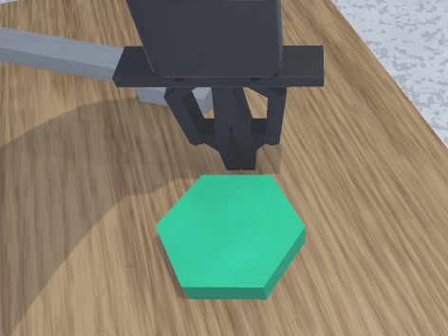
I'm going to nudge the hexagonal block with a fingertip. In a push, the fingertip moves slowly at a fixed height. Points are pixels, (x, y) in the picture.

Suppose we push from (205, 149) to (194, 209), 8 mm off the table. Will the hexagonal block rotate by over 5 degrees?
Yes
